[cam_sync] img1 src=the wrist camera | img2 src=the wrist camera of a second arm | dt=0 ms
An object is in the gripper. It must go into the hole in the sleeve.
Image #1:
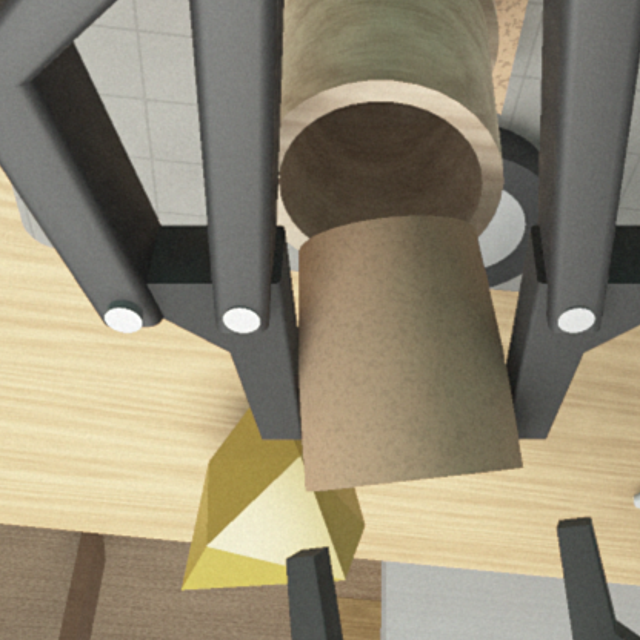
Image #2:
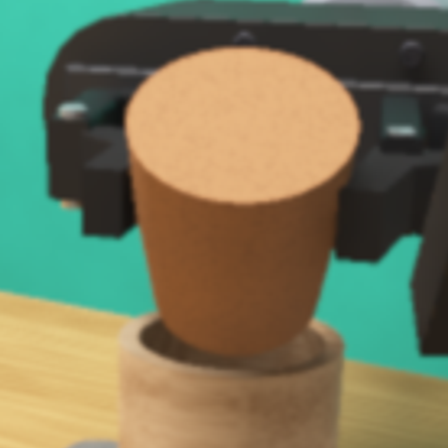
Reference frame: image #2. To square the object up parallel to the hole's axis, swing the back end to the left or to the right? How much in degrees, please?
0°
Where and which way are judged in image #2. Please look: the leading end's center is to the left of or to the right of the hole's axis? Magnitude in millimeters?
0 mm
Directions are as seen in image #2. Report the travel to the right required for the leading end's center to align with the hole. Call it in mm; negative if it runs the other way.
0
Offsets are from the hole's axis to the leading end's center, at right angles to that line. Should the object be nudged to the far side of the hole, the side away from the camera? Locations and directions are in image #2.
Yes
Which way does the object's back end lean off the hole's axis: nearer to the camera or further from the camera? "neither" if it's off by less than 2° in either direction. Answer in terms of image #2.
Nearer
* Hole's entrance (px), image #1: [380, 189]
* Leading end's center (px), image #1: [387, 243]
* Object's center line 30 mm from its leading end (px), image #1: [409, 434]
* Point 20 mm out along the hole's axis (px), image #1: [380, 281]
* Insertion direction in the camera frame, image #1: [0.00, -0.83, 0.55]
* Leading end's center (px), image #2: [236, 291]
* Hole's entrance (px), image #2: [231, 337]
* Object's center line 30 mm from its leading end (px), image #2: [240, 157]
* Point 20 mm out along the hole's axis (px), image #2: [236, 224]
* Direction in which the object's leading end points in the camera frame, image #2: [0.02, 0.63, 0.78]
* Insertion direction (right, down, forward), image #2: [-0.02, 0.94, 0.34]
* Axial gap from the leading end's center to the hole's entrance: 9 mm
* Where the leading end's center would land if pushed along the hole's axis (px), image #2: [234, 343]
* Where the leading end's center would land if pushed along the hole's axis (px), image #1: [387, 203]
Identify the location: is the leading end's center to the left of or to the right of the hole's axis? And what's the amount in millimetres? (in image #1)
Right, 1 mm
